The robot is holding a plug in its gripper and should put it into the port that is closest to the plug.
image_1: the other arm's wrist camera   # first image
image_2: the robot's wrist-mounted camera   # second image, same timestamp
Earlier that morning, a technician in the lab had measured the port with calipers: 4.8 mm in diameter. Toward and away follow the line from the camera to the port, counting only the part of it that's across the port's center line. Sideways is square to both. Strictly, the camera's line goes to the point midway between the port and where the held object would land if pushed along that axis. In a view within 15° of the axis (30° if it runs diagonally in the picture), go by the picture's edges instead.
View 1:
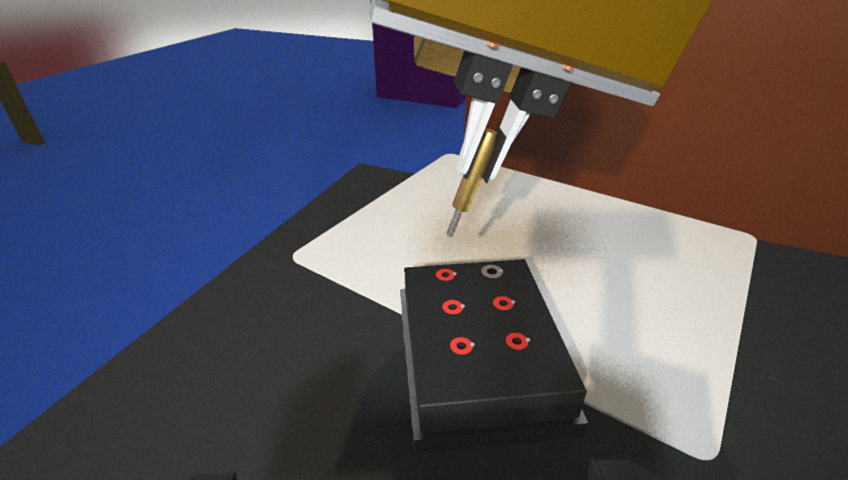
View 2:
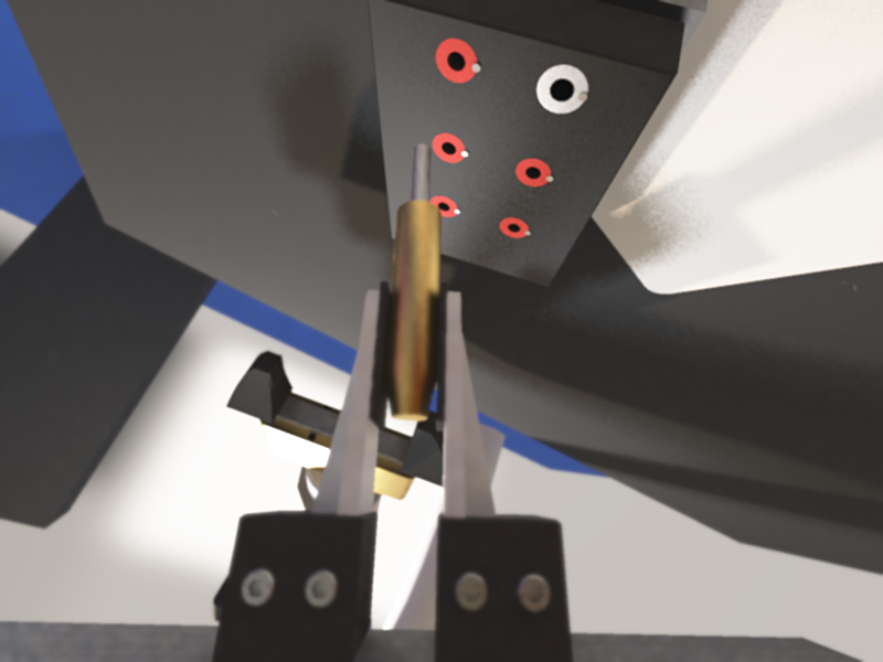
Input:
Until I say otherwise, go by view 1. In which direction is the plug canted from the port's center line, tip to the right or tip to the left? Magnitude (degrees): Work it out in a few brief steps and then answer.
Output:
Tip at [449, 235]
50 mm back along its center line: [483, 149]
If it were straight, that would be at [451, 146]
The difference has a component of 31.9 px to the right
At about 2.15 px/mm, that's 31.9 / 2.15 = 14.8 mm
Its rear end leans asin(14.8 / 50) = 17° that way, so its tip points to the left
So: 17 degrees left
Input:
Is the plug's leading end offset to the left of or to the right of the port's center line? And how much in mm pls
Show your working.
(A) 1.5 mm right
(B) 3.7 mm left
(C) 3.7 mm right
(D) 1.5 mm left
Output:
Tip at [449, 235], port at [445, 274]
Gap along the axis ≈ 27.9 mm
Pushed straight in, it lands at [448, 276]
Its miss has a component of 2.6 px to the right
Scale that way ≈ 1.79 px/mm
Offset = 2.6 / 1.79 = 1.5 mm
So: A
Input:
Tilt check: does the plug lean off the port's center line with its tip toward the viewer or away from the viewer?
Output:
toward
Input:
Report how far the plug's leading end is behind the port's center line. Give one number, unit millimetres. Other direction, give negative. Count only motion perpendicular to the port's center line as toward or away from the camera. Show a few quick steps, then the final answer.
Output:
View 1: tip at [449, 235], port at [445, 274]
View 2: tip at [422, 149], port at [456, 61]
Let g be the gap along the axis, d the offset away from view 1's camera, and s the offset to the right in view 1
s ≈ 1.5 mm
In view 1 it looks 20.5 mm out along the axis: 0.78 g + 0.63 d = 20.5
In view 2 it looks 17.7 mm out along the axis: 0.59 g - 0.79 d - 0.16 s = 17.7
Solving: g = 27.8 mm, d = -1.9 mm
So: -1.9
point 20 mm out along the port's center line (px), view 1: [446, 245]
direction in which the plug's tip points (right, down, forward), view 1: [-0.29, 0.80, 0.53]
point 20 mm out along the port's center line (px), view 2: [429, 115]
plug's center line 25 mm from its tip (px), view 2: [417, 243]
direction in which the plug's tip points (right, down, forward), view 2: [0.02, -0.92, 0.38]
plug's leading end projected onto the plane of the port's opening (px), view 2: [459, 71]
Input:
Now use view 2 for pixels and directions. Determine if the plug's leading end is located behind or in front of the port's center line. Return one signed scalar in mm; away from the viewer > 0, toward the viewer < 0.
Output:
1.7
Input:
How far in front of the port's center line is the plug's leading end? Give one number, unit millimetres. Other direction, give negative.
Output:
-1.7
